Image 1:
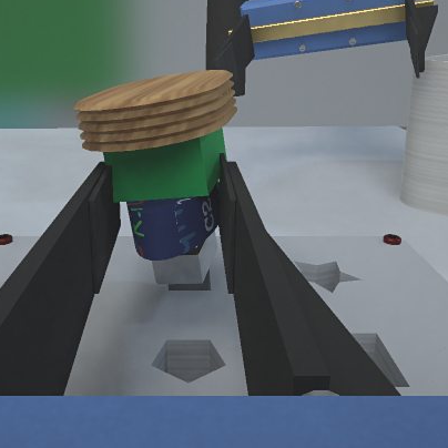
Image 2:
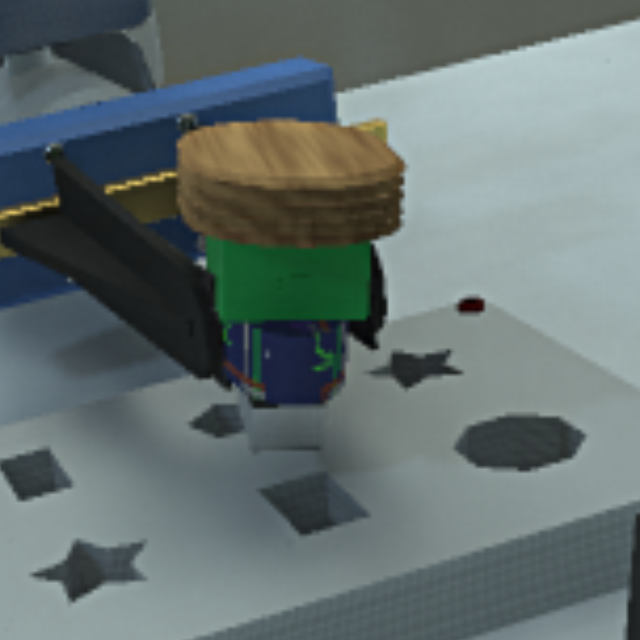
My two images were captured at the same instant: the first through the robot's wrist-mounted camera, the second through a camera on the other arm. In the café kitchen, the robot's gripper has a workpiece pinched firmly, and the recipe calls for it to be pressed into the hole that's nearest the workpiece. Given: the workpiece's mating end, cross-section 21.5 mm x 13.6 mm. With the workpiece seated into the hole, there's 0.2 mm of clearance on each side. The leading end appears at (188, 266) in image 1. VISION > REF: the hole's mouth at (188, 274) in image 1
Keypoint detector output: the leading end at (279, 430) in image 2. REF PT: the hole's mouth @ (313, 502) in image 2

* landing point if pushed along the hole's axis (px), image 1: (188, 295)
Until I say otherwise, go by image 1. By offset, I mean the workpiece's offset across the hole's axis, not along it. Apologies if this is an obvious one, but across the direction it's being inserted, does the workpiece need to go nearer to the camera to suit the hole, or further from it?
further
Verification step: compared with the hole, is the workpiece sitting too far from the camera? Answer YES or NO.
NO
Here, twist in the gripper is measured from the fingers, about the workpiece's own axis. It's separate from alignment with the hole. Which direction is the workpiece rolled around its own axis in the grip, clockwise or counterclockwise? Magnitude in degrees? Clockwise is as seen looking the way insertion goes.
clockwise, 14.2 degrees
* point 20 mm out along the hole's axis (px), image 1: (188, 216)
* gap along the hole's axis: 9 mm
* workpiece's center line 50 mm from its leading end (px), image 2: (287, 171)
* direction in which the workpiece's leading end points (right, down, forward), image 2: [0.00, 0.90, 0.43]
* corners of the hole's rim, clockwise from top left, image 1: (168, 260), (208, 260), (211, 290), (165, 290)
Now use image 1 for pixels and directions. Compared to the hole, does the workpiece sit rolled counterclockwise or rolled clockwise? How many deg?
clockwise, 14.2 degrees
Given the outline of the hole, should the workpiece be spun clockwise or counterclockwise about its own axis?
counterclockwise
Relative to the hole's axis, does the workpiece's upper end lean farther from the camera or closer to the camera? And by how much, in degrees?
closer, 0.5 degrees
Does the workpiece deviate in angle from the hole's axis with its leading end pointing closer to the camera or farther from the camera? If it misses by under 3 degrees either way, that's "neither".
neither
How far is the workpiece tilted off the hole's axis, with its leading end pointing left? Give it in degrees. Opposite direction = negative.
-9.1
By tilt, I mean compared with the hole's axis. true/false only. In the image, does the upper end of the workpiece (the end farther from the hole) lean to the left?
true
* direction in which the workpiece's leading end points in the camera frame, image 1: [0.16, 0.95, 0.25]
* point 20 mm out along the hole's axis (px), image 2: (302, 406)
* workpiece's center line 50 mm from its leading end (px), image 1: (159, 101)
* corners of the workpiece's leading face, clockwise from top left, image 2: (239, 412), (304, 411), (320, 449), (252, 451)
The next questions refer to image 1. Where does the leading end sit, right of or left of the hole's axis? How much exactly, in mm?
0 mm
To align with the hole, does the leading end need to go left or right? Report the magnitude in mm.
0 mm
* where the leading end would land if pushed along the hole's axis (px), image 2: (284, 474)
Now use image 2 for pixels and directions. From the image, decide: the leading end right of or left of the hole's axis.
left
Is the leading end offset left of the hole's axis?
yes
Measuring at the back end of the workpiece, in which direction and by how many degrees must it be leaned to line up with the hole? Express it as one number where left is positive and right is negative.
+8.4°
